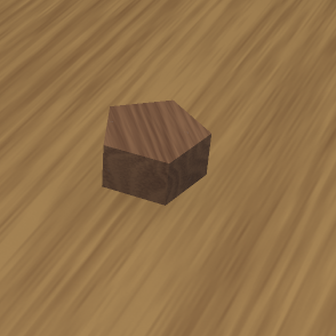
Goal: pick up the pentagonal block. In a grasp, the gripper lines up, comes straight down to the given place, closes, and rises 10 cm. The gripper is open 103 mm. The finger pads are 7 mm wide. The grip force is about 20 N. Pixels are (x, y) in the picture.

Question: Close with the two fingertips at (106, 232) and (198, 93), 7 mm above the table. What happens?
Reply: It's held firmly, and lifts cleanly.
